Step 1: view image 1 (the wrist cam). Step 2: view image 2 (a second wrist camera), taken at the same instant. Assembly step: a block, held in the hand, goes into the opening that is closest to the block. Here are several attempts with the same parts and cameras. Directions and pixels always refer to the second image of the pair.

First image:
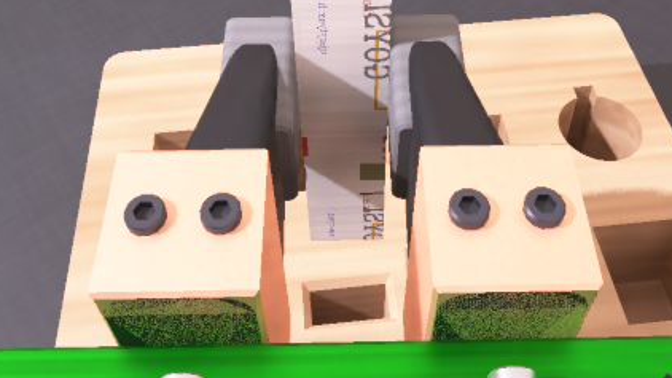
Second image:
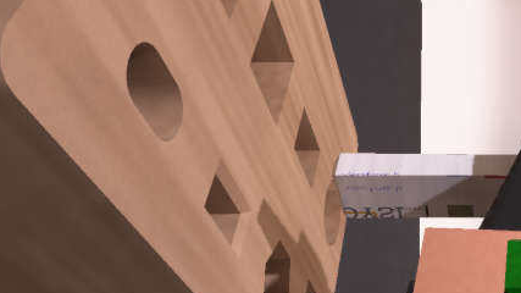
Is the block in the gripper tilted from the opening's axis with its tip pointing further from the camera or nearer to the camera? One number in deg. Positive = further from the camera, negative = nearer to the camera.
1
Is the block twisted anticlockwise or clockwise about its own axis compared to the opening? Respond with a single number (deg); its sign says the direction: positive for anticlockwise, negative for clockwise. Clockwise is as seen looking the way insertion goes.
-5
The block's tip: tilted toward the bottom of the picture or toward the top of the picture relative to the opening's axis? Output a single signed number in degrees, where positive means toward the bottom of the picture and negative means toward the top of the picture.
-1
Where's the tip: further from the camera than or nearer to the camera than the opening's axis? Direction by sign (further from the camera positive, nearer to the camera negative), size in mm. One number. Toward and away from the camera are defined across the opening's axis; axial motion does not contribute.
2.6
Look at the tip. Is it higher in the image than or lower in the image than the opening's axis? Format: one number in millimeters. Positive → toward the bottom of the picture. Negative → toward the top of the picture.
-3.8
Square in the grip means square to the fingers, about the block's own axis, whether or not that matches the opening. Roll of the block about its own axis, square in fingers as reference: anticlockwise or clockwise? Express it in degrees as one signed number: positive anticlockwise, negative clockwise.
0
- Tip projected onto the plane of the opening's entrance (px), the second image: (236, 188)

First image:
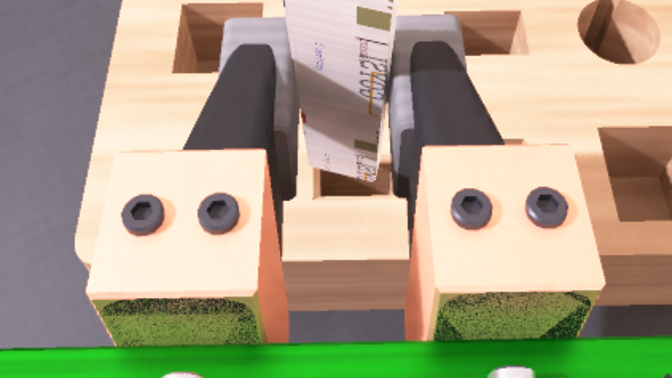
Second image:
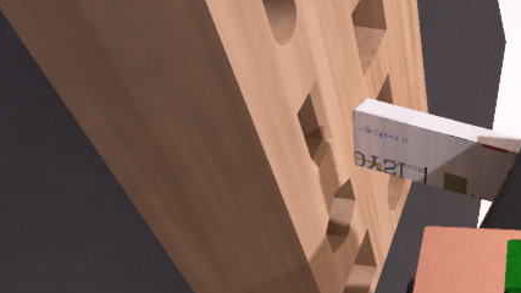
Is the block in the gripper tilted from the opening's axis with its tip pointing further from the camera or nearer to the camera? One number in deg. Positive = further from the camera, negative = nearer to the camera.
6
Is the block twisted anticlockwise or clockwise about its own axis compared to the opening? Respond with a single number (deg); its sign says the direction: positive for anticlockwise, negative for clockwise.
-15
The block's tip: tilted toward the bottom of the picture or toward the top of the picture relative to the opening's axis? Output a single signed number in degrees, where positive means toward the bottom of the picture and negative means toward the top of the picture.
-7
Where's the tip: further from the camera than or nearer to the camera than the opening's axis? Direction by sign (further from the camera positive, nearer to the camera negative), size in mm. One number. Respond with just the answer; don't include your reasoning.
-2.9
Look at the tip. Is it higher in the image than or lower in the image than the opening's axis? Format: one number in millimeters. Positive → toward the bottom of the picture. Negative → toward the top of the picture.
-0.5
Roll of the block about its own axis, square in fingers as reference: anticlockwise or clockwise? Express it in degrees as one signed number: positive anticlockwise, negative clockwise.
-15
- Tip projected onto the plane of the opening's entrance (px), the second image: (311, 124)

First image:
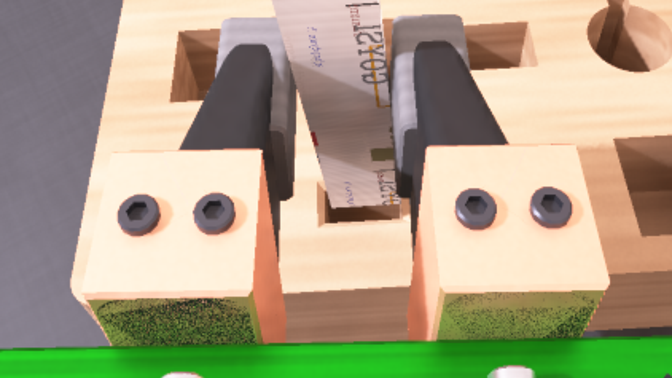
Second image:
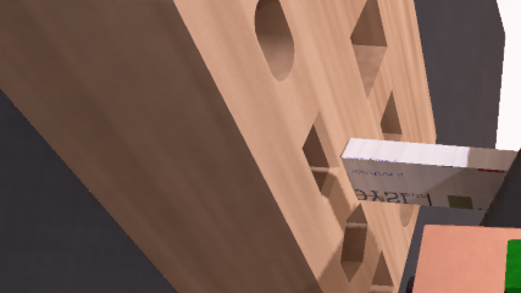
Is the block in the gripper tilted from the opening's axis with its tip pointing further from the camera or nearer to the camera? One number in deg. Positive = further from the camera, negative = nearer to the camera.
4
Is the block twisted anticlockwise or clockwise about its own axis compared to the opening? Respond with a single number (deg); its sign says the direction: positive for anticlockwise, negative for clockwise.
-1
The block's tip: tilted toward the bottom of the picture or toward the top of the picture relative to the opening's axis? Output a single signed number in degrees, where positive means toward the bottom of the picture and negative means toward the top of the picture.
-1
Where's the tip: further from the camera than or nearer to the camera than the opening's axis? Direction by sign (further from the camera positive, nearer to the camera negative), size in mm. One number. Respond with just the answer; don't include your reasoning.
-0.3
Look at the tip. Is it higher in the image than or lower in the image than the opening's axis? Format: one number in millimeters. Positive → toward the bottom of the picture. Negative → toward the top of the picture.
1.9
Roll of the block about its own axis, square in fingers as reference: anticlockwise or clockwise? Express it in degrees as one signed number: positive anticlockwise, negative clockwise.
0
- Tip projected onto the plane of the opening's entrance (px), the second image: (321, 167)
